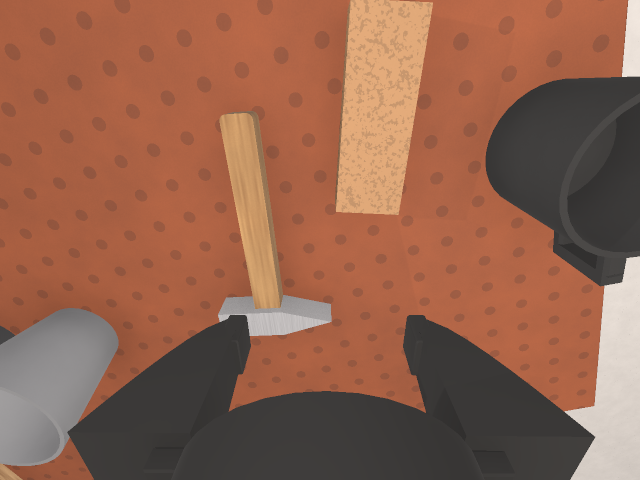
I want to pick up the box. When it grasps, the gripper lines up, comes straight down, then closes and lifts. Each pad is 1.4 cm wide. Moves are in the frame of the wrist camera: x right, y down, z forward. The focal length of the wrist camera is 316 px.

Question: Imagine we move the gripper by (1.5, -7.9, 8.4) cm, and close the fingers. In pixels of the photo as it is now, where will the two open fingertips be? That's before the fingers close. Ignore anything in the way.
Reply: (298, 178) and (392, 177)

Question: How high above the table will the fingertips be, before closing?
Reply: 1.2 cm

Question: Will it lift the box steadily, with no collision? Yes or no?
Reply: No

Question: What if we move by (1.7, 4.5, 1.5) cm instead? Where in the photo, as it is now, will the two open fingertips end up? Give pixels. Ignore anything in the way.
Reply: (293, 419) and (432, 420)

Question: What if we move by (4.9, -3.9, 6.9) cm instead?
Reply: (351, 238) and (453, 238)

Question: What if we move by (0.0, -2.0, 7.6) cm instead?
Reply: (275, 267) and (373, 267)
